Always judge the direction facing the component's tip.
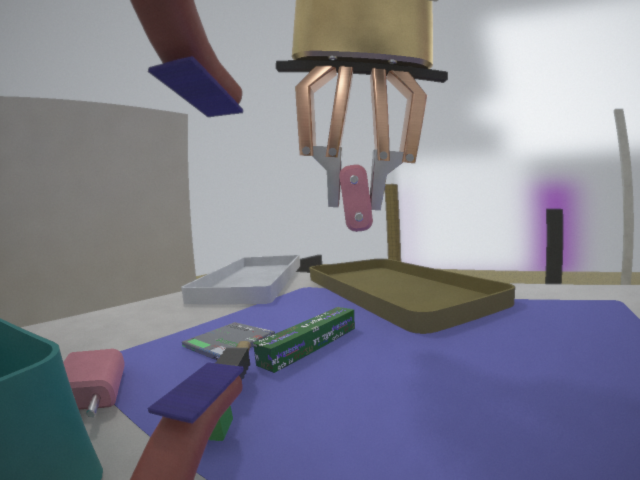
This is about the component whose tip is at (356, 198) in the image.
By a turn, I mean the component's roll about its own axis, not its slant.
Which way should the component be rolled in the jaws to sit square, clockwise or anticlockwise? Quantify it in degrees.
11 deg clockwise

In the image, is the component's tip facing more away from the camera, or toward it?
Toward
